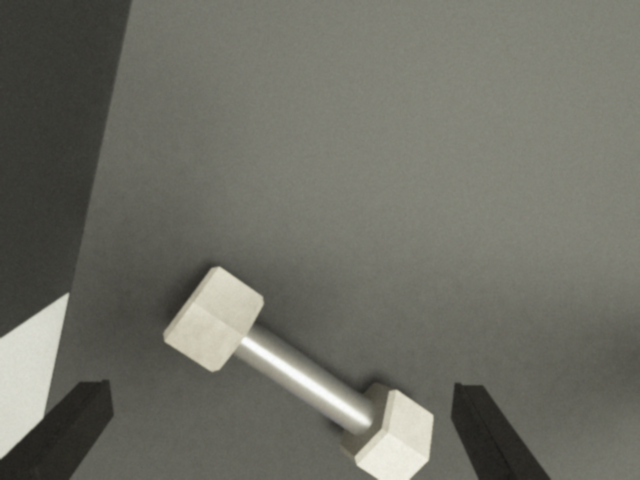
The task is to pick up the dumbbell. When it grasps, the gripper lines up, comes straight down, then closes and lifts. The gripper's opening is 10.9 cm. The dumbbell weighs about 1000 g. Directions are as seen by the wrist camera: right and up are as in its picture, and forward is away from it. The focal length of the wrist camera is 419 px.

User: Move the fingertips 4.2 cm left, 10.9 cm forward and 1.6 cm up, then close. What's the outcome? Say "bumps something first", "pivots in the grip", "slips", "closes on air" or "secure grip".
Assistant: slips

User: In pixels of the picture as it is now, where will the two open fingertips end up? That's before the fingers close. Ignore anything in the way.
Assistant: [132, 298] and [321, 300]

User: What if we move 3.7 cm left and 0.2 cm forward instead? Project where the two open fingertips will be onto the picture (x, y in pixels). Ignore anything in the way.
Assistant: [0, 395] and [336, 398]

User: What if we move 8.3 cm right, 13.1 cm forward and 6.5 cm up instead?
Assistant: [345, 216] and [517, 218]

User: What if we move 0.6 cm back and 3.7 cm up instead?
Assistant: [103, 284] and [457, 288]
